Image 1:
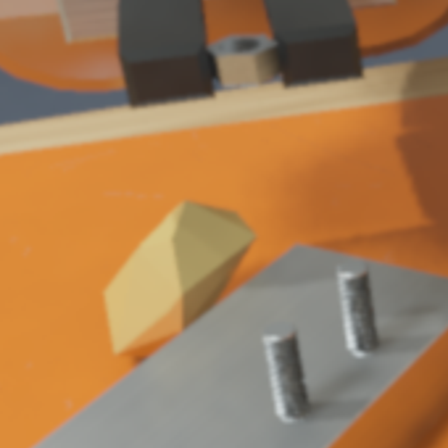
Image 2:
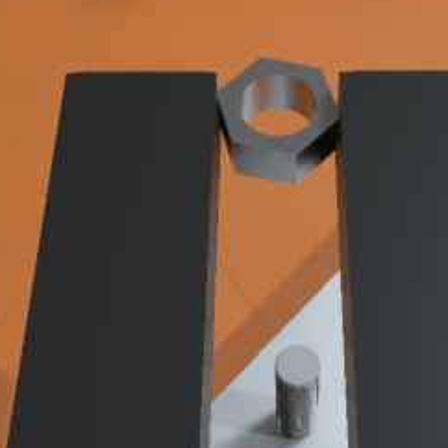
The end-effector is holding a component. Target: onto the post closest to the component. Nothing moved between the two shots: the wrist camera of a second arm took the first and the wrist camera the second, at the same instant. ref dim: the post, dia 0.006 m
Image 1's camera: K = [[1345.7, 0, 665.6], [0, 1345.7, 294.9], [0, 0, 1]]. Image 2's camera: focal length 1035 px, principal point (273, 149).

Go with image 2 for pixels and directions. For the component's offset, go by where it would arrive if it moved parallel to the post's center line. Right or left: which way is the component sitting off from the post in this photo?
left
